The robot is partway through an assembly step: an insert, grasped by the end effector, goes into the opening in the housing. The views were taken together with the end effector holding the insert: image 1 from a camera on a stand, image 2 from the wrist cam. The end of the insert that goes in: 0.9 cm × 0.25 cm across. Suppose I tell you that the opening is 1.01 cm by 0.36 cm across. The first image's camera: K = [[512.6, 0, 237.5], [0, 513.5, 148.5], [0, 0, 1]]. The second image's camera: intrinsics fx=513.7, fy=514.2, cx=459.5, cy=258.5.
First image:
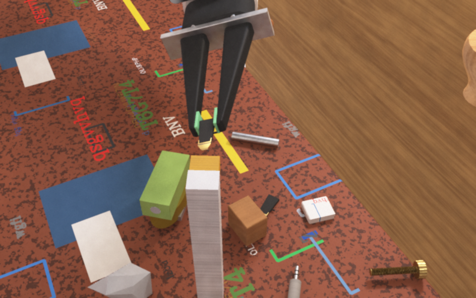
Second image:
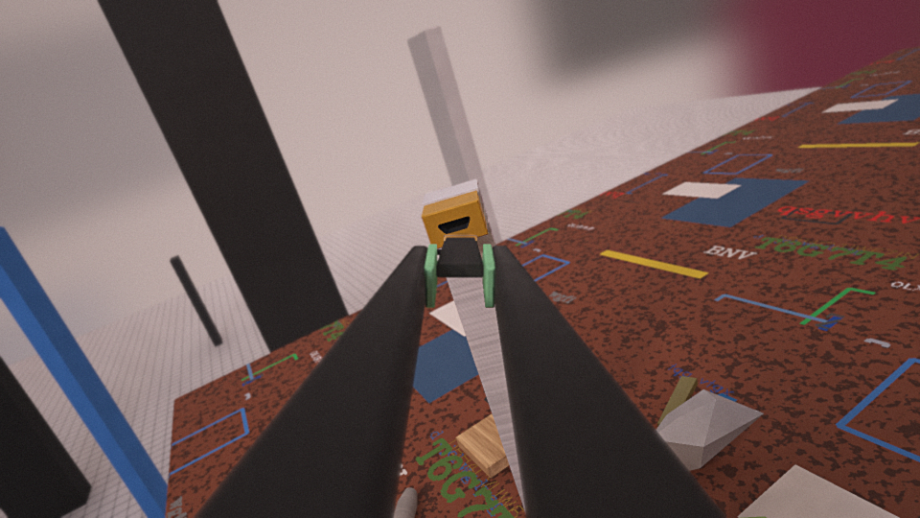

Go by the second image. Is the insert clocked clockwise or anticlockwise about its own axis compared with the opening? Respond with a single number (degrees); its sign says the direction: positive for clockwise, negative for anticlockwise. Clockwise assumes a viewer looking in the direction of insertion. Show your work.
Across its leading end, its midline runs from (451, 236) to (469, 236)
Matched to the opening, that would run from (451, 238) to (469, 233)
So it's rolled about 17° clockwise
=> 17
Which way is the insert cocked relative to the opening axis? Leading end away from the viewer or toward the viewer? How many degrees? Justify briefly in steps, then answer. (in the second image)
Leading end at (460, 236)
20 mm back along its center line: (460, 261)
If it were straight, that would be at (460, 260)
The difference has a component of 0.3 px away from the viewer
At about 3.85 px/mm, that's 0.3 / 3.85 = 0.1 mm
Its rear end leans asin(0.1 / 20) = 0° that way
=> 0 deg
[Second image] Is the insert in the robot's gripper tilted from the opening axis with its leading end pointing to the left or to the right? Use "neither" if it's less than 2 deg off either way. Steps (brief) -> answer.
Leading end at (460, 236)
20 mm back along its center line: (460, 261)
If it were straight, that would be at (460, 260)
The difference has a component of 0.5 px to the left
At about 4.1 px/mm, that's 0.5 / 4.1 = 0.1 mm
Its rear end leans asin(0.1 / 20) = 0° that way
=> neither
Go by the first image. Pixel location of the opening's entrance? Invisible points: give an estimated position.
(205, 161)
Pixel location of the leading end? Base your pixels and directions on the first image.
(204, 149)
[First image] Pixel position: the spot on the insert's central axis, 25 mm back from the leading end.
(207, 122)
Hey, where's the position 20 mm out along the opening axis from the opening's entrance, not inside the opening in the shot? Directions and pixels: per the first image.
(208, 139)
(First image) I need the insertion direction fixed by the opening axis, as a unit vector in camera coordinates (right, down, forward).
[-0.03, 0.71, -0.70]
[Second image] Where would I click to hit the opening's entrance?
(455, 225)
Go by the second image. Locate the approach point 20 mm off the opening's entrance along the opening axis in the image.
(454, 247)
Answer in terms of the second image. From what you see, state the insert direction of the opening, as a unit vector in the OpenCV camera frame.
[0.00, -0.34, 0.94]
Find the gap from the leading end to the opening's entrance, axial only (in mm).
11.1 mm
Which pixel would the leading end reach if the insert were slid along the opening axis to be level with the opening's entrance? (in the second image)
(460, 224)
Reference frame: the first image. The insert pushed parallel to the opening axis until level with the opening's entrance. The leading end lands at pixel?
(203, 161)
